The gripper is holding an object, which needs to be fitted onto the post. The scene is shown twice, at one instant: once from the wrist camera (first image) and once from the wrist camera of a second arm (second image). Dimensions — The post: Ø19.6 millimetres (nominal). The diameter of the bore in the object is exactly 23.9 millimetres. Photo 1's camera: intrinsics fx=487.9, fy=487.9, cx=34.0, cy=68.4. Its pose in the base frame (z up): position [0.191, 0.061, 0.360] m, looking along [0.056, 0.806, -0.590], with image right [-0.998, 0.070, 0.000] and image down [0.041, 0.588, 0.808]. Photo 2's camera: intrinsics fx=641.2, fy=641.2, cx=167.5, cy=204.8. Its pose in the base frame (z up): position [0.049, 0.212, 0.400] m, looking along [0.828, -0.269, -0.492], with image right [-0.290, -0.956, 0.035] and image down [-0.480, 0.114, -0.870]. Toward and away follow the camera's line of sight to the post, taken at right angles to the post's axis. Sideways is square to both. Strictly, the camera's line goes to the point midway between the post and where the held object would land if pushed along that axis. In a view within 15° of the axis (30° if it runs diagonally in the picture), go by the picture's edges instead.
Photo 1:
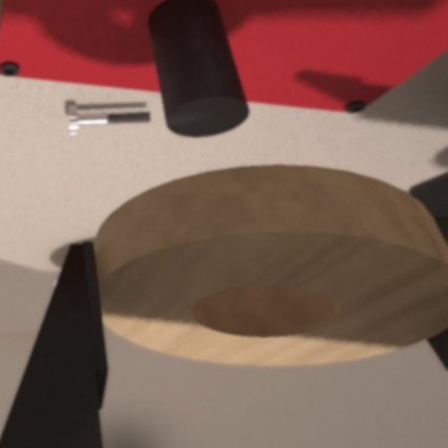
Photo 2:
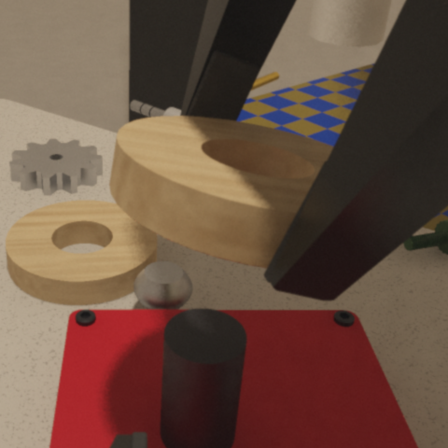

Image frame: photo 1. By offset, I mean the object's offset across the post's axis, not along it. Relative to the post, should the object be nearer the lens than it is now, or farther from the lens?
Farther

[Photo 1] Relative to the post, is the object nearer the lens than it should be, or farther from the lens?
Nearer

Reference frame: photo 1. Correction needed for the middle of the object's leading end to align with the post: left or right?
left

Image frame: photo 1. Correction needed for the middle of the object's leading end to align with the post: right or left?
left

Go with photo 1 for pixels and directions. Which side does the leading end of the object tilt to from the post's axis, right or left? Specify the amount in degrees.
right, 2°

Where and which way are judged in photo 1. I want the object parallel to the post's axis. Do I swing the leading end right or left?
left

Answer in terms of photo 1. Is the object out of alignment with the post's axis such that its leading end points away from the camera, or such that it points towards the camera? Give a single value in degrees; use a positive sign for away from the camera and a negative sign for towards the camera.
11

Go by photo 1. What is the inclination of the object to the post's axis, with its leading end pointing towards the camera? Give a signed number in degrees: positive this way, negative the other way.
-11
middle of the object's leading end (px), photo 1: [249, 253]
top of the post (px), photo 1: [207, 118]
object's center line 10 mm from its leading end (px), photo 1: [261, 308]
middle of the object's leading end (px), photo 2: [246, 205]
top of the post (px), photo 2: [205, 334]
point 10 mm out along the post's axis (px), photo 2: [208, 300]
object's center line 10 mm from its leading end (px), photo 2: [256, 161]
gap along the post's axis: 33.7 mm
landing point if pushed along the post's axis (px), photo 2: [232, 328]
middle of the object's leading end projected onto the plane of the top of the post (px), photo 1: [211, 102]
